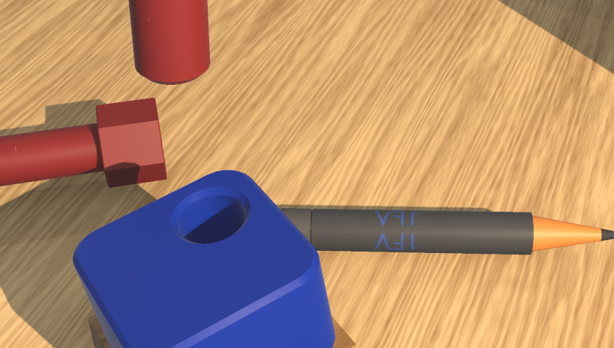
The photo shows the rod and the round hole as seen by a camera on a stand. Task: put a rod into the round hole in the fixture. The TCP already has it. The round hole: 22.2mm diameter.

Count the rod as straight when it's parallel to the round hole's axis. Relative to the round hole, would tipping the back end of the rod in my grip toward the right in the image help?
No
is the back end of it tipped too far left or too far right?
right
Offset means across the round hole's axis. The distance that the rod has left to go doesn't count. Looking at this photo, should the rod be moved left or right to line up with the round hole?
It should be moved left.
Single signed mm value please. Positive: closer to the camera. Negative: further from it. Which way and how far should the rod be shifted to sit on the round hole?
-8
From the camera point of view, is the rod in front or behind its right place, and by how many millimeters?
In front, 8 mm
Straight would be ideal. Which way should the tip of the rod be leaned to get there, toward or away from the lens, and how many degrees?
Away from the lens, 3°
